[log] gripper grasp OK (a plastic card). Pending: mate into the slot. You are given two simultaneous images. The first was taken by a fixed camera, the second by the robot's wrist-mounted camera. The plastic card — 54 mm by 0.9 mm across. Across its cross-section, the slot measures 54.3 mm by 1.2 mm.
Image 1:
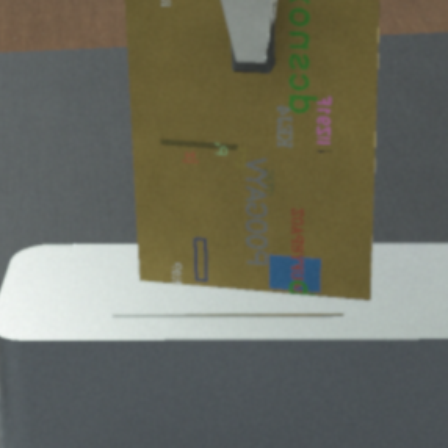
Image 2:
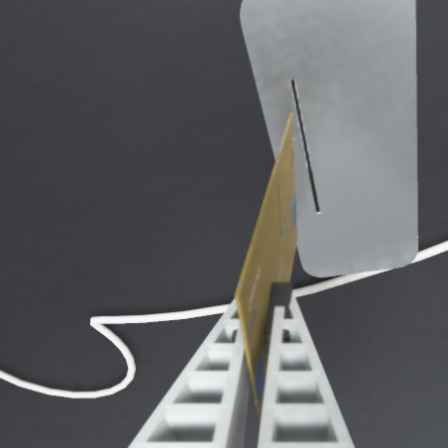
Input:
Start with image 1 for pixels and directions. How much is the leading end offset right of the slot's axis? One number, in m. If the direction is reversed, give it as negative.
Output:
0.006
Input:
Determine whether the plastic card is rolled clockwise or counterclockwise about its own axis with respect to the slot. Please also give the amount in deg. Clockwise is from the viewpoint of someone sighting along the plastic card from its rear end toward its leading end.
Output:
10° clockwise
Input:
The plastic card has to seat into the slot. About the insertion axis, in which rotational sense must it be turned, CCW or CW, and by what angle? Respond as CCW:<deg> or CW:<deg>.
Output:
CCW:10
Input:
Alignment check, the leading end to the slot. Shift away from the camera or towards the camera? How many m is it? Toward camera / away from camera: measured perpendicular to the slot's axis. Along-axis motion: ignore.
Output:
0.006 m away
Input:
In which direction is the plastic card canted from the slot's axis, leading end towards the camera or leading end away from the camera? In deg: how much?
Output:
5° away
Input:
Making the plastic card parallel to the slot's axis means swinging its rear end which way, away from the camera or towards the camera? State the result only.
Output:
away
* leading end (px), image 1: (254, 290)
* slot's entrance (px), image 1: (227, 315)
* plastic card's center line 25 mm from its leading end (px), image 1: (252, 193)
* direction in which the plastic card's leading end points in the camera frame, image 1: [0.01, 0.84, 0.54]
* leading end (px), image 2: (294, 183)
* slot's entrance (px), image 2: (306, 153)
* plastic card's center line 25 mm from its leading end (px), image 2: (285, 222)
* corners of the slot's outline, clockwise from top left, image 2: (291, 83), (294, 83), (319, 210), (316, 210)
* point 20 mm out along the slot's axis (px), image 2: (306, 180)
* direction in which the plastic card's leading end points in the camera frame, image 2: [0.09, -0.70, 0.71]
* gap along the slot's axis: 0.009 m
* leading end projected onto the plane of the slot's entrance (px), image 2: (295, 171)
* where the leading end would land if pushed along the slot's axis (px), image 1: (254, 326)
